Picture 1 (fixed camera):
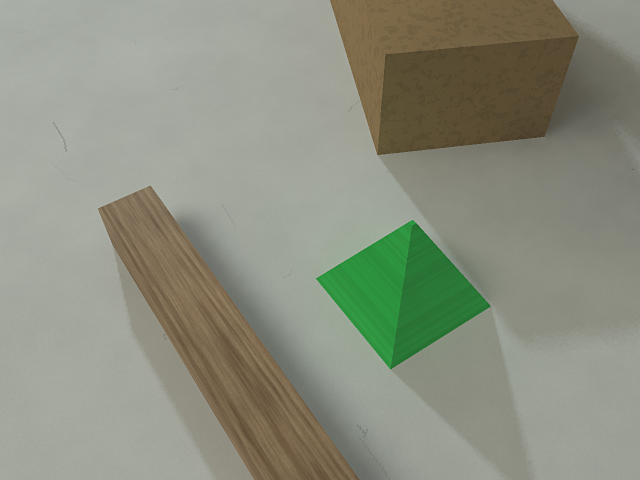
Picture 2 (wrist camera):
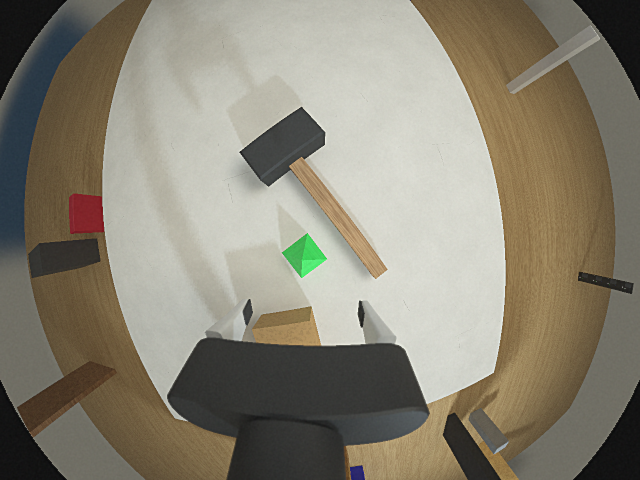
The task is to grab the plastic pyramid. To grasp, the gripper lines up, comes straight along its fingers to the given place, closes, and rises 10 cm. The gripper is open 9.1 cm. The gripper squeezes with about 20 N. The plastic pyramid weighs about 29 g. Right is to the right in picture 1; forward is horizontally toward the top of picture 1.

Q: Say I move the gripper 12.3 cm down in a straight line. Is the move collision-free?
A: Yes.
